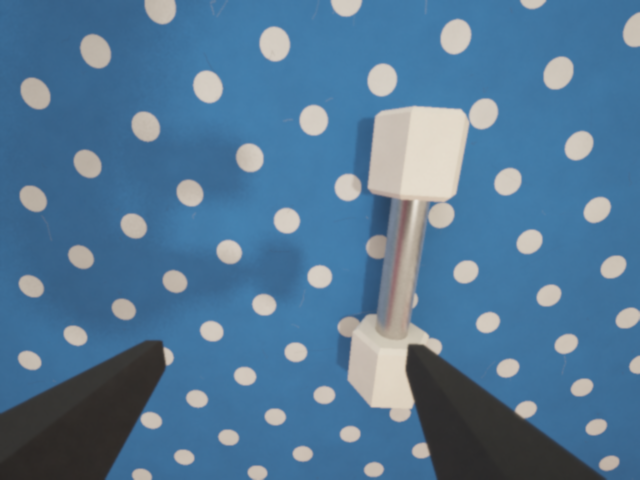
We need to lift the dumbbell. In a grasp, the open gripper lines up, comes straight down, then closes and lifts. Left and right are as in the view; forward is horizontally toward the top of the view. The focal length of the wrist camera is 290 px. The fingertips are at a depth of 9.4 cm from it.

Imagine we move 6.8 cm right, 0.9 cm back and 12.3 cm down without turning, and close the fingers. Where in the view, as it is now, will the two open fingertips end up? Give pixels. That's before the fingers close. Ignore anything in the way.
(343, 255) and (449, 257)

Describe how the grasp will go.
It's held firmly, and lifts cleanly.

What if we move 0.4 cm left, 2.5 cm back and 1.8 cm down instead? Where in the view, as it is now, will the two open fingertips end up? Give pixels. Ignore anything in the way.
(186, 377) and (378, 379)

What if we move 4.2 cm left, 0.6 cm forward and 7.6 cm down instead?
(157, 257) and (294, 259)

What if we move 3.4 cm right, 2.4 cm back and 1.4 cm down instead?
(278, 382) and (476, 385)

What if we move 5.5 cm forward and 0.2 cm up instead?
(128, 178) and (425, 183)
